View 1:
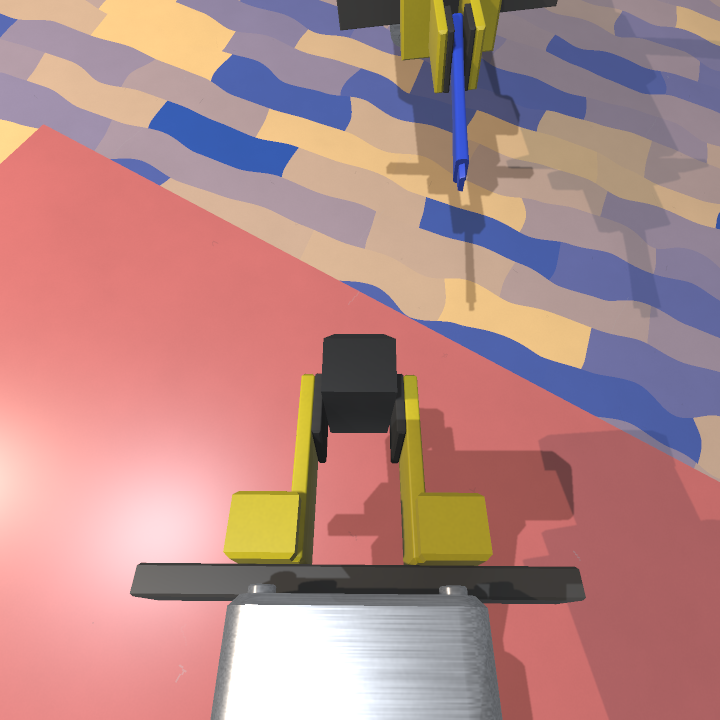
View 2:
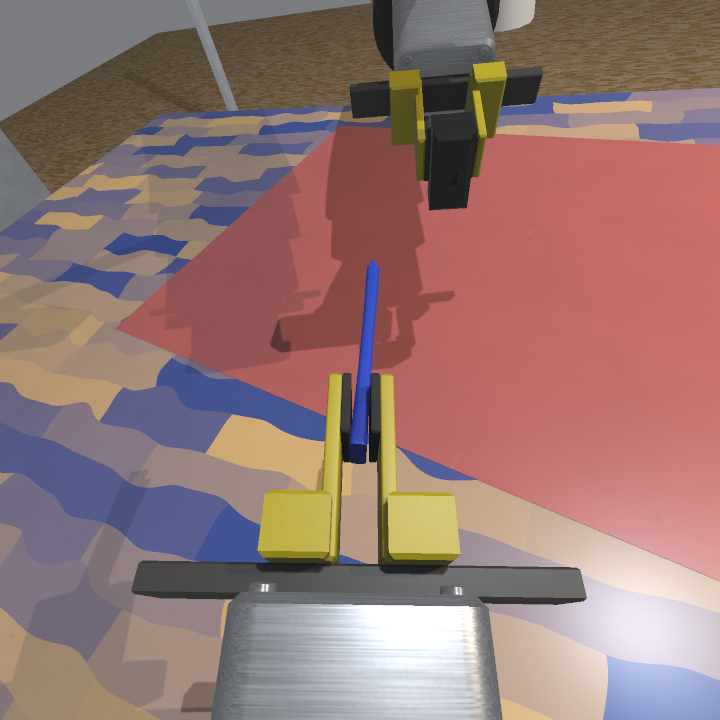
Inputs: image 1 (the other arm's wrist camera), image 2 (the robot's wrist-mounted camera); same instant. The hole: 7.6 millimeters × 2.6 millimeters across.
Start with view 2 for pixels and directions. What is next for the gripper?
Swing the gripped object's tail end 5.6° farther from the camera, pivoting on its tip. Turn it 5.6° counterclockwise, as seen from its tail end. Move the gripped object 33 mm right and 11 mm farther from the camera. Then guide it straight in.
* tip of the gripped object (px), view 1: (461, 184)
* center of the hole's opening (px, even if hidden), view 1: (355, 362)
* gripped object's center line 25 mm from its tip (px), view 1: (459, 123)
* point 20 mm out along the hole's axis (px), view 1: (356, 301)
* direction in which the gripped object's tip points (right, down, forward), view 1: [-0.05, 0.95, -0.31]
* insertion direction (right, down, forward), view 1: [-0.01, 0.92, -0.40]
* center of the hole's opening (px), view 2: (454, 179)
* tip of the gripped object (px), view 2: (373, 267)
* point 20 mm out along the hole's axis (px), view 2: (458, 209)
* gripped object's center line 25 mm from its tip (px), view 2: (369, 319)
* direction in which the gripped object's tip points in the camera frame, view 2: [0.08, -0.78, 0.62]
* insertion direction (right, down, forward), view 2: [0.03, -0.83, 0.55]
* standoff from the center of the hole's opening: 59 mm
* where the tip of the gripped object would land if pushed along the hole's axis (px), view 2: (375, 168)
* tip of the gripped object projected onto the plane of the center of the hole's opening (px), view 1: (480, 351)
